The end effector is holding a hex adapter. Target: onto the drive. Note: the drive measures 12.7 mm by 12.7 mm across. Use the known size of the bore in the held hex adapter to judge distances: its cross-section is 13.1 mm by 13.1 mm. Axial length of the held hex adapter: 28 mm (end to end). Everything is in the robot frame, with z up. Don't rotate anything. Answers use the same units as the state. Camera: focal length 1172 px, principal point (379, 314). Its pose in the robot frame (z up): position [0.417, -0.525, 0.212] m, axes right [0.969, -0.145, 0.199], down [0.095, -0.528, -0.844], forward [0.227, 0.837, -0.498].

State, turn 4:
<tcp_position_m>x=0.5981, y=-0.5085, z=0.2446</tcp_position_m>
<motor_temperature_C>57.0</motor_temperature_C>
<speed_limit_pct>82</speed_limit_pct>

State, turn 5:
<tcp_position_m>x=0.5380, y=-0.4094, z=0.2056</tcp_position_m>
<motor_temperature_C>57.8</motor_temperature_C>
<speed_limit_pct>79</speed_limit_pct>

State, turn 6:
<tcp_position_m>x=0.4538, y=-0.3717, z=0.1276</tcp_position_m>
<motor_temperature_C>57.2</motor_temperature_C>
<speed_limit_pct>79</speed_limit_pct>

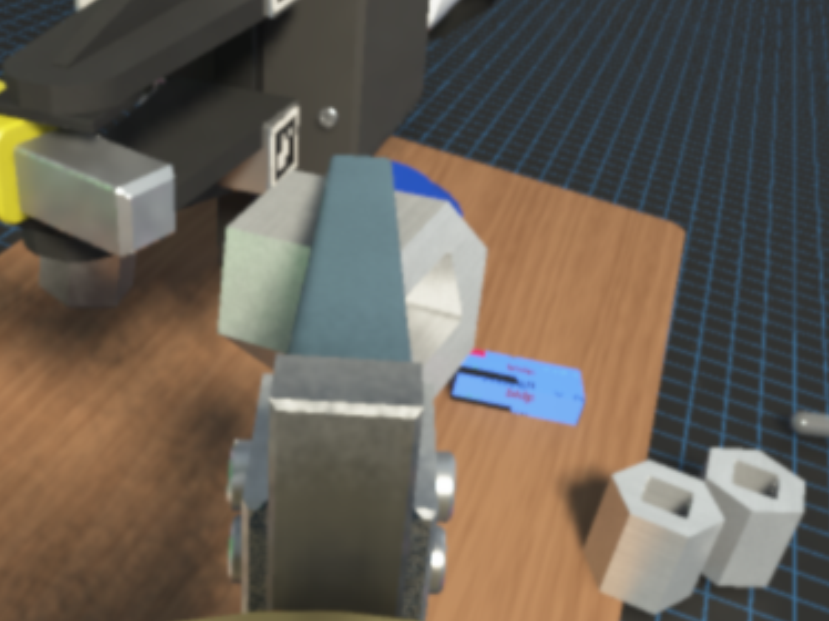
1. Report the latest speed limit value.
79%
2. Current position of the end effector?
x=0.4538, y=-0.3717, z=0.1276
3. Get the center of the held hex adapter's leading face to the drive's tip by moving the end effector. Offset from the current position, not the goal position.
x=-0.0195, y=0.0145, z=-0.0001
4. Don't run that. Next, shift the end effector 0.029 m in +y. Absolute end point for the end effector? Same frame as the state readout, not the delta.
x=0.4538, y=-0.3427, z=0.1276
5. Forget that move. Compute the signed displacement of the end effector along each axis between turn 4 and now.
x=-0.1443, y=0.1368, z=-0.1170
